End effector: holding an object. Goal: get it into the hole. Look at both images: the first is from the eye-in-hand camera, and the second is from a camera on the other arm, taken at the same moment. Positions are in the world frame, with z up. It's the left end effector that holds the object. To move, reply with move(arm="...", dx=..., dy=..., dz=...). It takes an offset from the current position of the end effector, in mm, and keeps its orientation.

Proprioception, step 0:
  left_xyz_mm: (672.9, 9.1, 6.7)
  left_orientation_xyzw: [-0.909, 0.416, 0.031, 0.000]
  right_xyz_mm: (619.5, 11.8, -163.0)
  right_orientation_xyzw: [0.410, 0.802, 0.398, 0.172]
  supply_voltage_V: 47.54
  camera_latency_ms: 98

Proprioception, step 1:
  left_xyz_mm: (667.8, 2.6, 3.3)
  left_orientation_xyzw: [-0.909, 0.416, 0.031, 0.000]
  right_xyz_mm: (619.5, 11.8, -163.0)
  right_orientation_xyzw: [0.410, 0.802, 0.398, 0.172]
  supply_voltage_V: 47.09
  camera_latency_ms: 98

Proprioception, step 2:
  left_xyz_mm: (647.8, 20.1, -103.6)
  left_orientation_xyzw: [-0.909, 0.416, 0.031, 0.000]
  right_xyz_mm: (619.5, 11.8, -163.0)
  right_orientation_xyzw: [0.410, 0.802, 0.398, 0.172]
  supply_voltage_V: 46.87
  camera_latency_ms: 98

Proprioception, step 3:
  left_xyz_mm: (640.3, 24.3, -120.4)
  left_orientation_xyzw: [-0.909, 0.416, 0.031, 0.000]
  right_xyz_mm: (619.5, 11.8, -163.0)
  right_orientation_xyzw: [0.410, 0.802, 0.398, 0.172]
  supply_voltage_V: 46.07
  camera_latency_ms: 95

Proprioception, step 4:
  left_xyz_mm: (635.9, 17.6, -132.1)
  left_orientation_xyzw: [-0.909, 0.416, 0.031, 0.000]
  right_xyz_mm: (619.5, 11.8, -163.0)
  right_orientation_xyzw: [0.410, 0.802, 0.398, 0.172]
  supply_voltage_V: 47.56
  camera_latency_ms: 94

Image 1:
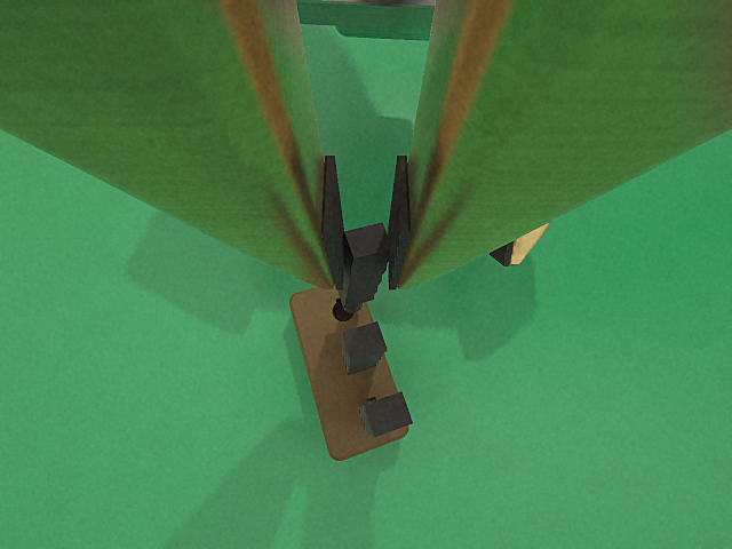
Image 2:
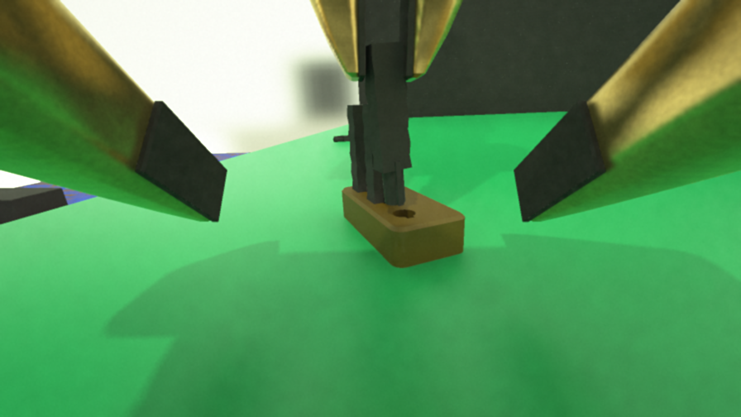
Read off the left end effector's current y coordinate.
17.6 mm
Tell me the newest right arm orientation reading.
[0.410, 0.802, 0.398, 0.172]
